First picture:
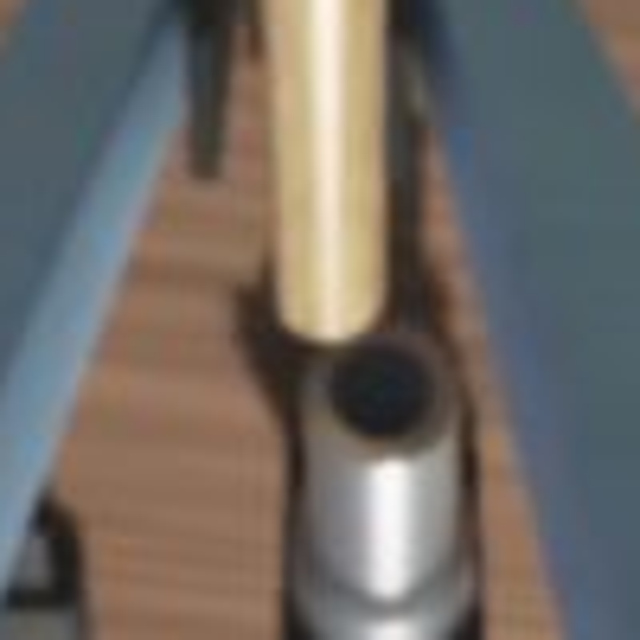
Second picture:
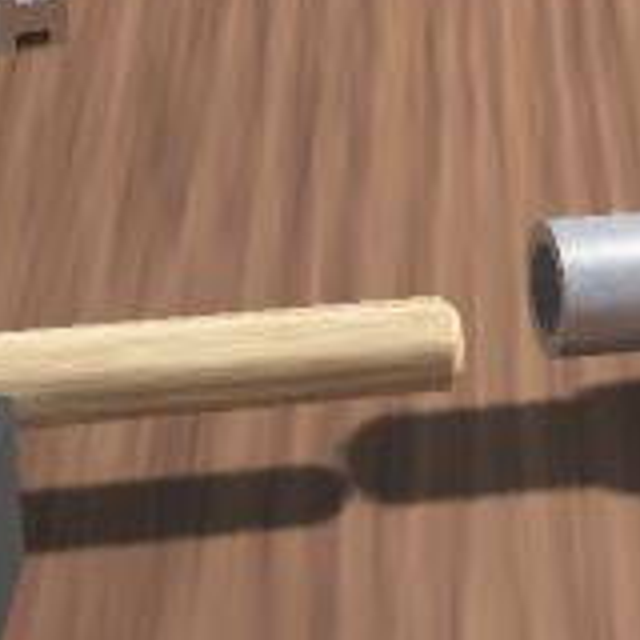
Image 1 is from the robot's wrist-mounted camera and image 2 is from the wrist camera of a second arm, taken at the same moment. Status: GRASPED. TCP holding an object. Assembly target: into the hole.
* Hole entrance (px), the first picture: [381, 391]
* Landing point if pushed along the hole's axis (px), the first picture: [331, 368]
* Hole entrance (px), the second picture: [545, 289]
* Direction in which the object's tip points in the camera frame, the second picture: [0.97, -0.07, 0.25]
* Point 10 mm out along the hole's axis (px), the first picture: [381, 324]
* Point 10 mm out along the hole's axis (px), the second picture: [447, 297]
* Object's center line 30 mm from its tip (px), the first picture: [323, 66]
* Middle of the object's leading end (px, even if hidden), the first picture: [329, 300]
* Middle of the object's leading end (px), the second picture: [455, 342]
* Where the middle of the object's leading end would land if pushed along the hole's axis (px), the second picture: [555, 334]
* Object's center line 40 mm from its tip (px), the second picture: [38, 379]
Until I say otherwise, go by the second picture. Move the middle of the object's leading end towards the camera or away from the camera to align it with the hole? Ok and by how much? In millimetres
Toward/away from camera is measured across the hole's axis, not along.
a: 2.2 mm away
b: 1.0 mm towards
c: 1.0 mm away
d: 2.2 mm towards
a
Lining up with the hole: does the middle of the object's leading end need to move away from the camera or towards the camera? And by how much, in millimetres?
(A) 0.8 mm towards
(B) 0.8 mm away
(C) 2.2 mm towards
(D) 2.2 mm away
D
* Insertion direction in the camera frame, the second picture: [0.97, -0.07, 0.25]
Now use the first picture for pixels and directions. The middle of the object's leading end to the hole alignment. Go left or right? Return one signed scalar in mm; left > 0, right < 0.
-4.4
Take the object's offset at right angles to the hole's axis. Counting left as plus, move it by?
-4.4 mm
